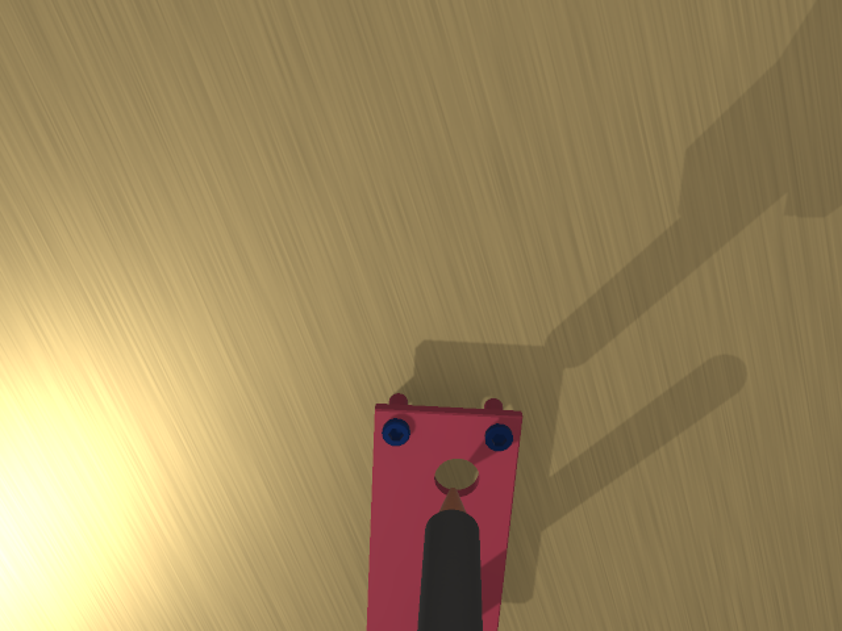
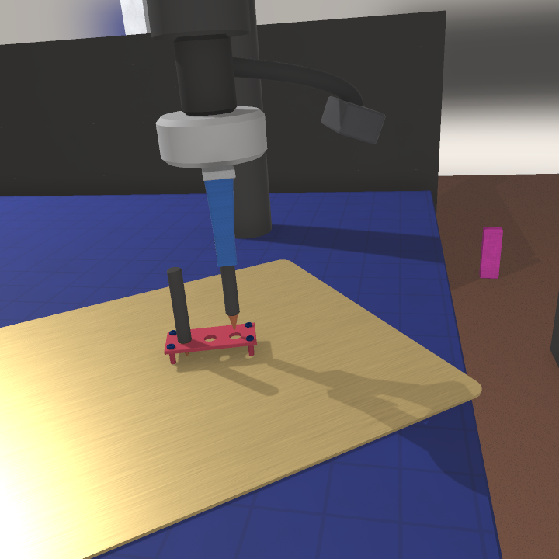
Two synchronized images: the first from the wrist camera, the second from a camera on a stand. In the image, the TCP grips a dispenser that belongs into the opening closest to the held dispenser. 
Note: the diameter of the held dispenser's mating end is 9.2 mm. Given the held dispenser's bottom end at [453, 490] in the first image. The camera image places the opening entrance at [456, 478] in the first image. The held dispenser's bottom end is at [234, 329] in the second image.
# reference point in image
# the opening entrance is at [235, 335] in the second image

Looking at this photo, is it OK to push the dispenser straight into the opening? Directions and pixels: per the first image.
No. Swing the dispenser's back end 2.7 degrees to the right, pivoting on its tip. Shift the dispenser 1 mm to the right. Then push it straight in.
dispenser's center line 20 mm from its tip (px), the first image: [452, 542]
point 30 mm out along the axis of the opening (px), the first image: [462, 555]
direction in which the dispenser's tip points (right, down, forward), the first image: [0.05, -0.36, 0.93]
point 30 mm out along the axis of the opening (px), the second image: [231, 305]
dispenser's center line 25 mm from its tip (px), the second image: [231, 303]
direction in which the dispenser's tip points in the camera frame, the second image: [0.07, 0.93, 0.35]
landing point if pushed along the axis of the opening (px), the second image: [235, 334]
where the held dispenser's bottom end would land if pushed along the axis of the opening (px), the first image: [452, 477]
